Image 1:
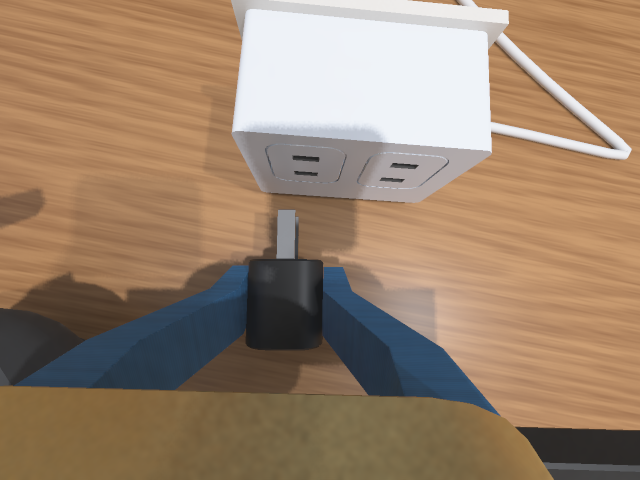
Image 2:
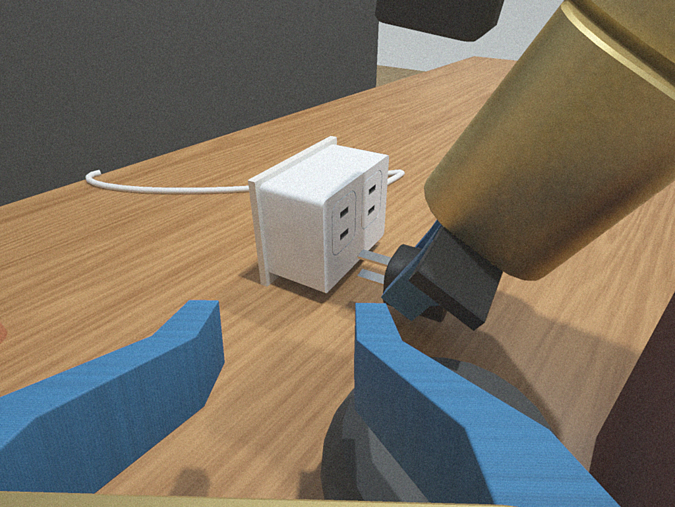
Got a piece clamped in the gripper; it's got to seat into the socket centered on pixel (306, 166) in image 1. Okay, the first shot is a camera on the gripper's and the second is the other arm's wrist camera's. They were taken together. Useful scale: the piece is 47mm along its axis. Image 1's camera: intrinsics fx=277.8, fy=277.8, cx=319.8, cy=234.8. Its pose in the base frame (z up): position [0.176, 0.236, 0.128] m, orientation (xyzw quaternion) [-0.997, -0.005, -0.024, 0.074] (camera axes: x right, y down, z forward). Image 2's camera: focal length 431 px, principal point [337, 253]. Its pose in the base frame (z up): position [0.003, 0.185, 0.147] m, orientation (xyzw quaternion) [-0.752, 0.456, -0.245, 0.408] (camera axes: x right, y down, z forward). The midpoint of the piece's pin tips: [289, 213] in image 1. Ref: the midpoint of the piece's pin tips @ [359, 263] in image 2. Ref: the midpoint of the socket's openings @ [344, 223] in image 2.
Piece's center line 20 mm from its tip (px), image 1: [288, 265]
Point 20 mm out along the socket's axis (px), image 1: [301, 225]
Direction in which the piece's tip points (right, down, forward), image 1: [0.01, -0.99, 0.13]
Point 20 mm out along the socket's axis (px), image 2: [379, 233]
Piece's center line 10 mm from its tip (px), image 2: [377, 269]
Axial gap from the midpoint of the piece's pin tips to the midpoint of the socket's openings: 12.4 mm
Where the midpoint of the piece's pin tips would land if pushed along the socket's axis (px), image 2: [338, 256]
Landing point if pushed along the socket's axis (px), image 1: [291, 182]

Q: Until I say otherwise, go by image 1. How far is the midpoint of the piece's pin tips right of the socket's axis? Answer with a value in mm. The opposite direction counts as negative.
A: -4.8

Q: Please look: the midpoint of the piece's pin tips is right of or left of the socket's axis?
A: Left

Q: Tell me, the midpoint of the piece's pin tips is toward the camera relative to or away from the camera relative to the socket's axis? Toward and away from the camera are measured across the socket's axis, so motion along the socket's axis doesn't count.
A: Away

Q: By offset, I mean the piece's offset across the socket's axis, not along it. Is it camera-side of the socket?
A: No.

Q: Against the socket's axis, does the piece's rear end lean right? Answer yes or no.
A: Yes

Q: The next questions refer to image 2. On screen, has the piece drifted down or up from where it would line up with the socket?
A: Down

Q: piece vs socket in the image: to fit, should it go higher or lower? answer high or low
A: high
